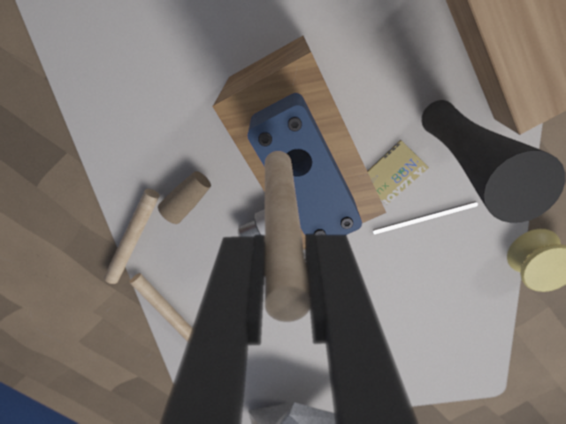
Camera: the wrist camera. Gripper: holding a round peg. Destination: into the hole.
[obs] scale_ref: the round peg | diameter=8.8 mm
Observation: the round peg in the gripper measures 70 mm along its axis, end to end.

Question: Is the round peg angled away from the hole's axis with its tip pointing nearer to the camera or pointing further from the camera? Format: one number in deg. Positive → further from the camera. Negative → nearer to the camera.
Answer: -1
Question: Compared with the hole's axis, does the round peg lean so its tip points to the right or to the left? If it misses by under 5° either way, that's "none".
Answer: none
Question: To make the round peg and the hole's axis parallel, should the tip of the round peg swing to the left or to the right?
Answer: right
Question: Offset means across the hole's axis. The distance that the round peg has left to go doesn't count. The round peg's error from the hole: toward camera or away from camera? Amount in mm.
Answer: Toward camera, 5.0 mm.
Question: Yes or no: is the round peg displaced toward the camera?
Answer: Yes
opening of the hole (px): (297, 162)
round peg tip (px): (277, 163)
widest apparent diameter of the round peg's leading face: 26 px
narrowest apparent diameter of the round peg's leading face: 24 px
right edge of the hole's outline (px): (312, 162)
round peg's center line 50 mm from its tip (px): (283, 247)
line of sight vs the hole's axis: 22°
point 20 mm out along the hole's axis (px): (299, 185)
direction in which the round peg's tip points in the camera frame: [-0.05, -0.49, 0.87]
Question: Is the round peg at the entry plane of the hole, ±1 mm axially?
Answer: no
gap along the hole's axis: 1.23 cm
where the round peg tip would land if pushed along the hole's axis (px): (278, 150)
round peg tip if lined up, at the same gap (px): (298, 176)
